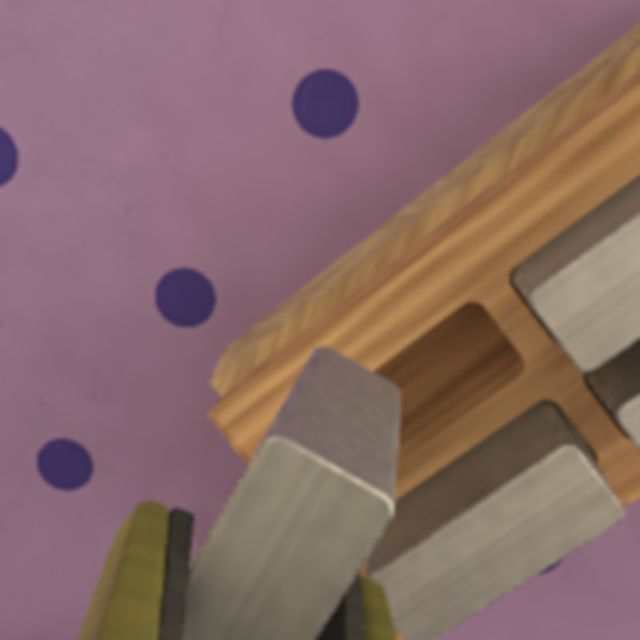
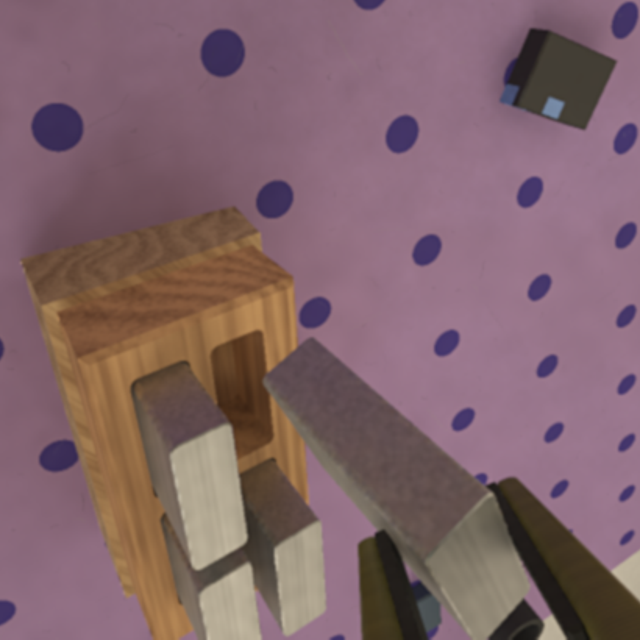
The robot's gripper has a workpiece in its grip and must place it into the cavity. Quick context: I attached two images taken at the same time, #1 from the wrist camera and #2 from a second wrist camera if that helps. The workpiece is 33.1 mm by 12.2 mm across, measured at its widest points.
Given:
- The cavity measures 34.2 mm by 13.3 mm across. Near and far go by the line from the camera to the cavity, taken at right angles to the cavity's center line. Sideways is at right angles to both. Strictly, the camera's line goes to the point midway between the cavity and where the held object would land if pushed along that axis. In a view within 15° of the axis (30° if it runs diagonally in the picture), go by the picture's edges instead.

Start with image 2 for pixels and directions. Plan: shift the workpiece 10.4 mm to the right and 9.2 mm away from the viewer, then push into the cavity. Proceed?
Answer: Not yet. That move goes the wrong way. Twist the workpiece 22.5° clockwise, as seen from its back end. Move the workpiece 10.4 mm to the left and 9.2 mm away from the viewer. Then push it straight in.
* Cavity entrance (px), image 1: [406, 401]
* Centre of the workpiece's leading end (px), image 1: [296, 477]
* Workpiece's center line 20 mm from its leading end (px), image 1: [273, 538]
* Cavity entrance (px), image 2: [244, 398]
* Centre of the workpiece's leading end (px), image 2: [318, 406]
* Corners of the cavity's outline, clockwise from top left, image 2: [208, 349], [263, 326], [274, 441], [226, 465]
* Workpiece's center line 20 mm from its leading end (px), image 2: [390, 479]
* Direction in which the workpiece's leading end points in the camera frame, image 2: [-0.49, -0.34, 0.80]
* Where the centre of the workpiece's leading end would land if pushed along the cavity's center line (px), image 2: [258, 344]
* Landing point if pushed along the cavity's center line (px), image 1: [316, 425]
